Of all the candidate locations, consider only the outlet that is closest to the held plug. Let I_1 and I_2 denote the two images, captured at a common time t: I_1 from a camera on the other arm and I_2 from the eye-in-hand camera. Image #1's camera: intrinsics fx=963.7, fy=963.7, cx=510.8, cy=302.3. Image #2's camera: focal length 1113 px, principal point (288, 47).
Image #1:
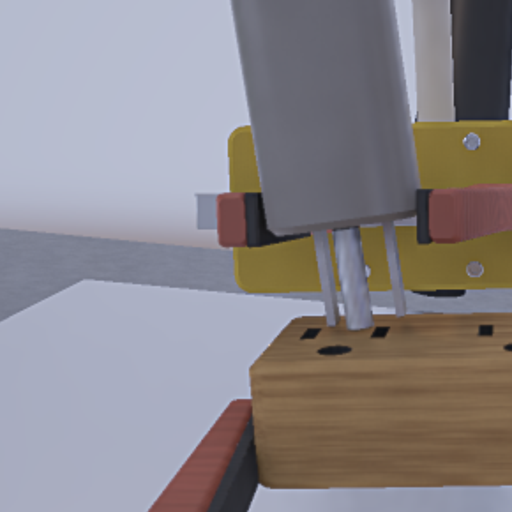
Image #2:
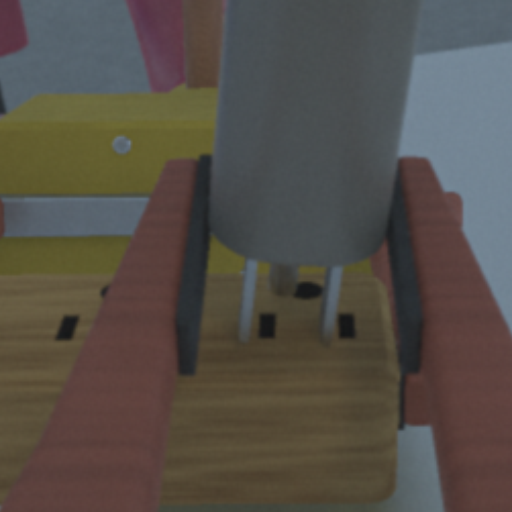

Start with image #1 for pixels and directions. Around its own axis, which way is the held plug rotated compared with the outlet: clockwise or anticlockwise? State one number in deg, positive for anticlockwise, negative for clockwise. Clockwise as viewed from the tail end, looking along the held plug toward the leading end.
3
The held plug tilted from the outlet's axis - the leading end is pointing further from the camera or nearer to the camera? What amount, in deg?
7° nearer
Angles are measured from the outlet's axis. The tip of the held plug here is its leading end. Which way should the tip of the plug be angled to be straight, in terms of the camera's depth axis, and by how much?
Away from the camera, 7°
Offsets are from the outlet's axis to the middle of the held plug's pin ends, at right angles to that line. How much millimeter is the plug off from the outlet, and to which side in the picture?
4.5 mm to the right
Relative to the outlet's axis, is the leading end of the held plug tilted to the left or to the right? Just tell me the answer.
right
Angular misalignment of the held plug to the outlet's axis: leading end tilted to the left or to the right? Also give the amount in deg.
5° right
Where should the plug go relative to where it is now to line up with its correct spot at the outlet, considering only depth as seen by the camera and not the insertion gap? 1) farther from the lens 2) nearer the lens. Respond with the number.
2
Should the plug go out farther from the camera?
No
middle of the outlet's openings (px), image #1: (340, 340)
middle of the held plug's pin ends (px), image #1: (365, 324)
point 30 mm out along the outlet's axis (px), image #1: (329, 171)
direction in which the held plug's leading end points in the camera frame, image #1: [0.13, 0.98, 0.13]
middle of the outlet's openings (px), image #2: (306, 308)
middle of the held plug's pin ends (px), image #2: (283, 312)
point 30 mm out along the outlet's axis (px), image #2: (305, 139)
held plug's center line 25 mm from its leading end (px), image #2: (299, 178)
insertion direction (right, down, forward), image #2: [0.01, 0.95, 0.31]
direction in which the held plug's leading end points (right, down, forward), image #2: [-0.10, 0.91, 0.41]
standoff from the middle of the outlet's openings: 1.8 mm
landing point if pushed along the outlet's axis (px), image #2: (283, 322)
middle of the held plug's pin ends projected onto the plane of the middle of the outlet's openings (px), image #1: (365, 334)
